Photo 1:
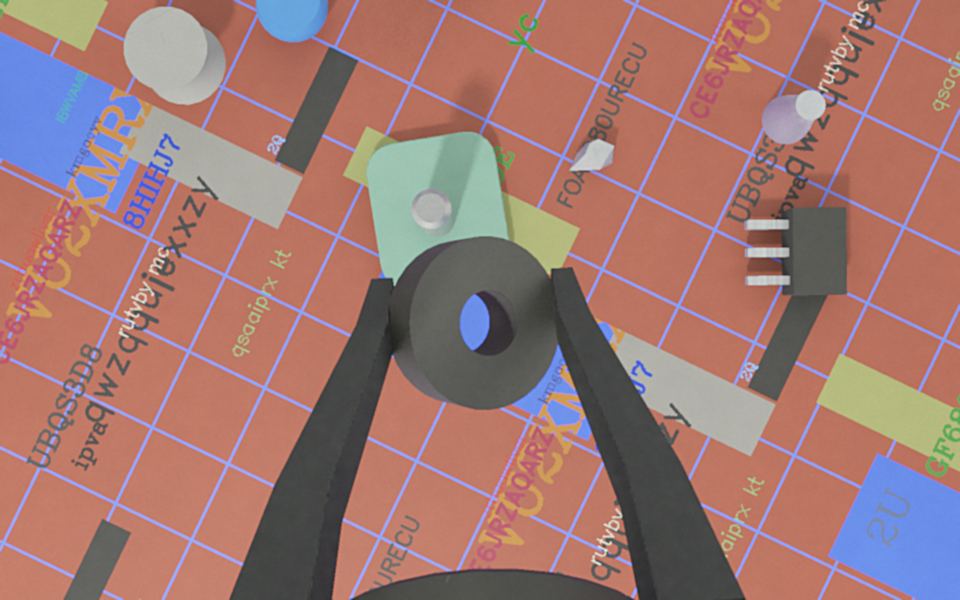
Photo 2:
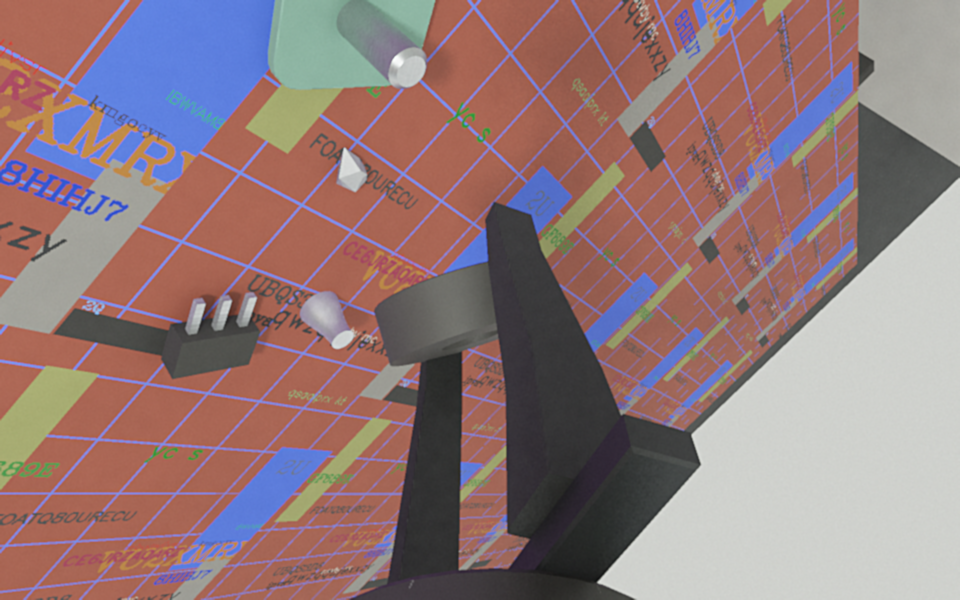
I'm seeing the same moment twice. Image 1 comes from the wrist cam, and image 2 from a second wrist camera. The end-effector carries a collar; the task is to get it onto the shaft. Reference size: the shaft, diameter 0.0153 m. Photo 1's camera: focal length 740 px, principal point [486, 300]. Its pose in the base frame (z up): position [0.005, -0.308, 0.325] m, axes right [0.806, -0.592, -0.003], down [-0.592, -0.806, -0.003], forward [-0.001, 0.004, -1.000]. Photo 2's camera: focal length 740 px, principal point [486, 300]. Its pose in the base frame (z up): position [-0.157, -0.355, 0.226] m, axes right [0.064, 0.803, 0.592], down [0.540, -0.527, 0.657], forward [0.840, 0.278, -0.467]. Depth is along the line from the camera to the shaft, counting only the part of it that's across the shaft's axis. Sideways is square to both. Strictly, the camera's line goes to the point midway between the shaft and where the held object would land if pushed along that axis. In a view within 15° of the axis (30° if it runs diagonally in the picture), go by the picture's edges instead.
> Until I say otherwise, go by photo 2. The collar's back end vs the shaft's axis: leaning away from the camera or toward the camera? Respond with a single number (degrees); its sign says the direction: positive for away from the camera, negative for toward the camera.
17
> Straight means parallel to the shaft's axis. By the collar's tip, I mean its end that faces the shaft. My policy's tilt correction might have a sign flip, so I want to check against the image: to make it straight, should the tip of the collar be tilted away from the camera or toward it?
The tip should be tilted away from the camera.
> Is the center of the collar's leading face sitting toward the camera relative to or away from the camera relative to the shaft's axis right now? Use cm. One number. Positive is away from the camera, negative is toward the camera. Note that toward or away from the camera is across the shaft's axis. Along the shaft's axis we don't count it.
-2.75
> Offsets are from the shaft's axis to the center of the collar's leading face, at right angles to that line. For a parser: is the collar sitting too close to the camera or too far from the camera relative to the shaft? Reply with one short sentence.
It is too close to the camera.
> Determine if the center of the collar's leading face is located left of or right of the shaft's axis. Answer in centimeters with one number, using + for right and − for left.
-3.38
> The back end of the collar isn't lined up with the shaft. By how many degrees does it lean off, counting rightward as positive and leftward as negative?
-25°
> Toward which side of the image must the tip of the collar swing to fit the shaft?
Left
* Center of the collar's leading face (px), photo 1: [462, 321]
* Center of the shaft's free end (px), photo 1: [430, 208]
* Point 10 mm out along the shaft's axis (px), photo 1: [428, 204]
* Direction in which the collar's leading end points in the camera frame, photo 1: [-0.50, 0.01, 0.87]
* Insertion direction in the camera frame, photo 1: [0.00, 0.00, 1.00]
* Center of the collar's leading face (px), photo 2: [455, 286]
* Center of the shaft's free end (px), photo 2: [411, 71]
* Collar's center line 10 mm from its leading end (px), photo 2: [467, 324]
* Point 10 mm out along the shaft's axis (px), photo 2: [427, 87]
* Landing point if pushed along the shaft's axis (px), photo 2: [291, 100]
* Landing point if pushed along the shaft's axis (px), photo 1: [470, 315]
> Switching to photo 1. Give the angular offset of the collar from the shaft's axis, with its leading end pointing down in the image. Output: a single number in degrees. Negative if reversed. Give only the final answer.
0
